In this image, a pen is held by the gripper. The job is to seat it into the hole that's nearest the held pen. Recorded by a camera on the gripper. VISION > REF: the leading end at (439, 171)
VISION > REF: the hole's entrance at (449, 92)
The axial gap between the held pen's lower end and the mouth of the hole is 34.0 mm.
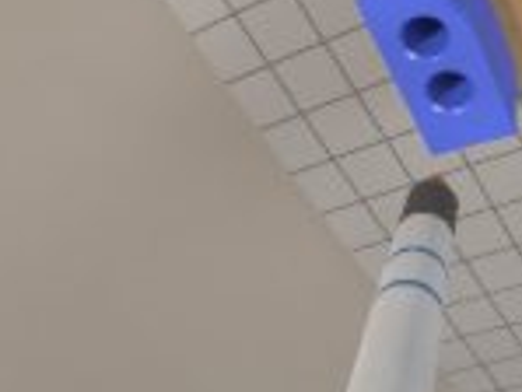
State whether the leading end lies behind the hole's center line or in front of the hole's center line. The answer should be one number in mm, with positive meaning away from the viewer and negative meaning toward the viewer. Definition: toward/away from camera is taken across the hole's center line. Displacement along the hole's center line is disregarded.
-1.3
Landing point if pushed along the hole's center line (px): (449, 88)
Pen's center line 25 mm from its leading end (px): (430, 209)
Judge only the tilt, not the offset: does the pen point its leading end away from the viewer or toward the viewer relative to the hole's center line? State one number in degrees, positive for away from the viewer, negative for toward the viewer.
22
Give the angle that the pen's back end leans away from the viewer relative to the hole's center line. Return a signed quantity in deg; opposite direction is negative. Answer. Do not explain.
-22
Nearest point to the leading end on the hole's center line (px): (440, 175)
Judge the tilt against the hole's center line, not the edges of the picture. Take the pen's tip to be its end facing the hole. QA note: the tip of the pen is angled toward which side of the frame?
Right
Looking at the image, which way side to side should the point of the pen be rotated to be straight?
Left
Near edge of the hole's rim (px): (452, 73)
